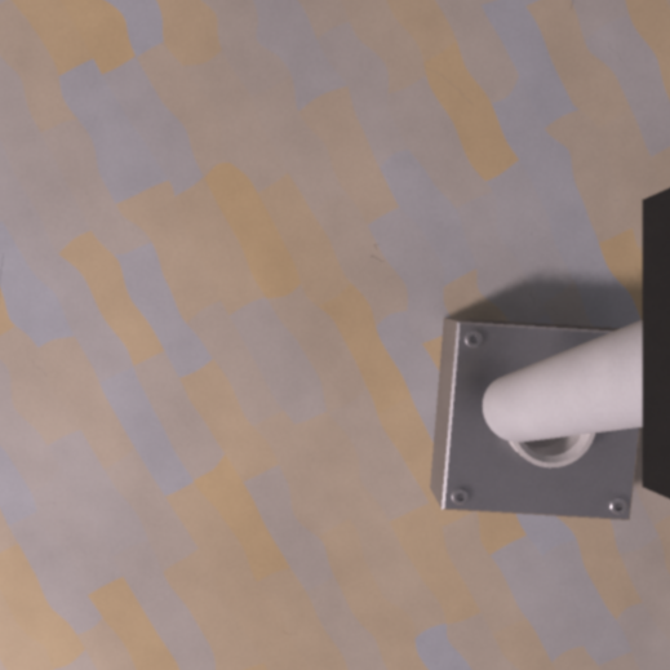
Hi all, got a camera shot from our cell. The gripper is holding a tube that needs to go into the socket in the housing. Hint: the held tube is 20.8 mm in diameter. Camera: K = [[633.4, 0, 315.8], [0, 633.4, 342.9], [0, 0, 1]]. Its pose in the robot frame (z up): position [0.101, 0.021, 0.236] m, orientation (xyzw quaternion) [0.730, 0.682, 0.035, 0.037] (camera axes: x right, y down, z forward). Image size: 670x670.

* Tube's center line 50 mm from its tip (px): [601, 385]

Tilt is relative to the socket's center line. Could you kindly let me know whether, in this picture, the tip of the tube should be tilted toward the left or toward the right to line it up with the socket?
The tip should be tilted toward the right.

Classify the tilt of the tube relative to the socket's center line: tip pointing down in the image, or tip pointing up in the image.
Down

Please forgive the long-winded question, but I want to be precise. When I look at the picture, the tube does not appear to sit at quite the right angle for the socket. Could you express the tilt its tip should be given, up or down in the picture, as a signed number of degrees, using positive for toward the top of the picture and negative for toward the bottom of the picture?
+18°

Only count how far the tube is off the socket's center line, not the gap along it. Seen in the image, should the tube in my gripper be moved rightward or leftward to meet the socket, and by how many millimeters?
Rightward, 17.2 mm

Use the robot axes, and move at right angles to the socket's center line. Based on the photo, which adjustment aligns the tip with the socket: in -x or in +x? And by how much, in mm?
+x, 10.0 mm

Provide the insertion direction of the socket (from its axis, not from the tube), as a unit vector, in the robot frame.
[0.00, 0.00, -1.00]
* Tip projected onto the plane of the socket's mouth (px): [501, 399]

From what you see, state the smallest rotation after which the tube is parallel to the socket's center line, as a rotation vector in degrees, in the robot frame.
[6, 17, 0]
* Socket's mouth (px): [553, 425]

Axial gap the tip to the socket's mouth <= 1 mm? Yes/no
No
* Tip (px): [515, 408]
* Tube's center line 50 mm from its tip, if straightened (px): [584, 452]
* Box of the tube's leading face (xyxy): [482, 374, 548, 442]

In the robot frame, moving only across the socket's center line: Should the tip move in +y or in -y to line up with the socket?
+y

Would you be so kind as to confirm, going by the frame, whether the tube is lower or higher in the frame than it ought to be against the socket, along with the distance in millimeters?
Higher, 8.8 mm

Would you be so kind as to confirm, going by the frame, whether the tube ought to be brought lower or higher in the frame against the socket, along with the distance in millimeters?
Lower, 8.8 mm

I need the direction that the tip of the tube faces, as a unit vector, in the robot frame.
[0.29, -0.11, -0.95]
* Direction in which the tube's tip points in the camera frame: [-0.09, 0.20, 0.98]
